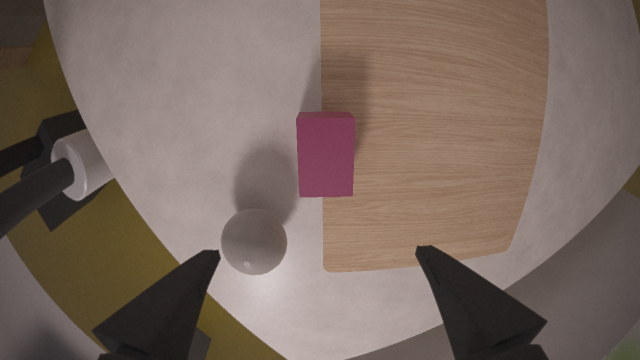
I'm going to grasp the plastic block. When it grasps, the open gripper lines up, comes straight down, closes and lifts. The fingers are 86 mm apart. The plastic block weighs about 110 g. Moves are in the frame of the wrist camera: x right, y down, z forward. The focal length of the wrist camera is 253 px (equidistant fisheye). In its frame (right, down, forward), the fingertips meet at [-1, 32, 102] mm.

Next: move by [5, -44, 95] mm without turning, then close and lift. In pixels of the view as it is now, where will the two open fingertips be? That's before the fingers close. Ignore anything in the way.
[271, 165] and [379, 164]

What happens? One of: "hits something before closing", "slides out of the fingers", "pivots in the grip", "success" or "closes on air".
closes on air
